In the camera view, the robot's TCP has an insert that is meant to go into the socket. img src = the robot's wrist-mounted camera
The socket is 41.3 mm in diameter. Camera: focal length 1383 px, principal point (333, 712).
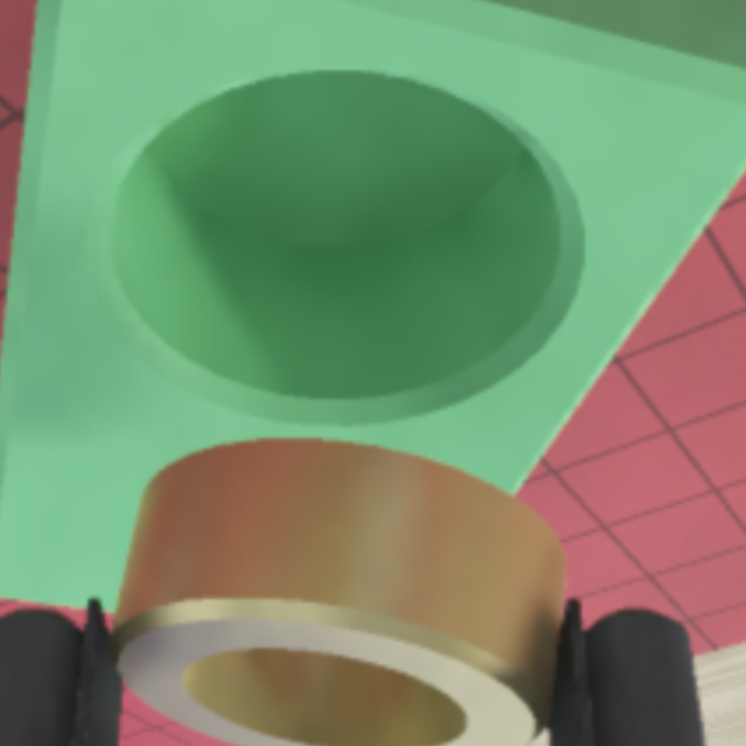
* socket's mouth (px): (335, 275)
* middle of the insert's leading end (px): (351, 550)
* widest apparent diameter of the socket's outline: 454 px
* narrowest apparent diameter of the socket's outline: 324 px
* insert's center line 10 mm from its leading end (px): (334, 650)
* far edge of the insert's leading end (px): (353, 632)
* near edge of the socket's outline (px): (333, 88)
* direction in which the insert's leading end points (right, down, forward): [0.16, -0.93, 0.32]
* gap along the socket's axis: 22.7 mm
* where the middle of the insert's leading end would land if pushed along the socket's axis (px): (349, 355)

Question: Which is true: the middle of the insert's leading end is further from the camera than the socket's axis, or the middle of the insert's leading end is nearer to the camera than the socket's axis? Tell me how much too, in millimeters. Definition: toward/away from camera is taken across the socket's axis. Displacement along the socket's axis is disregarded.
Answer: 11.1 mm further

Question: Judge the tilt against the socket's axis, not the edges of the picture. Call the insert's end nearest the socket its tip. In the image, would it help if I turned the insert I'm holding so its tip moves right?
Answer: No

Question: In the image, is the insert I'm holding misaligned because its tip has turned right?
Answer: Yes

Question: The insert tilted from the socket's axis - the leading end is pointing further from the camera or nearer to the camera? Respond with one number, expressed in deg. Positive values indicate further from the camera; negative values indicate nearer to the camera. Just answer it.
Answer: -6

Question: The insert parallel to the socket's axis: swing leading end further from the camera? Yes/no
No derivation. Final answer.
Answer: yes
